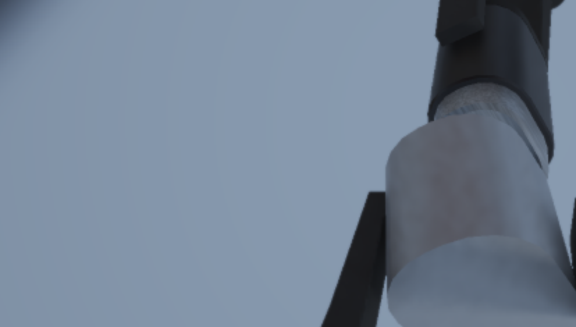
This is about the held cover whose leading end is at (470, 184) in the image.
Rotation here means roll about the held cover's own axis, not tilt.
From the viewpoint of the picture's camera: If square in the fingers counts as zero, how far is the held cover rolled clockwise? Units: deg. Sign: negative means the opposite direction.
-27
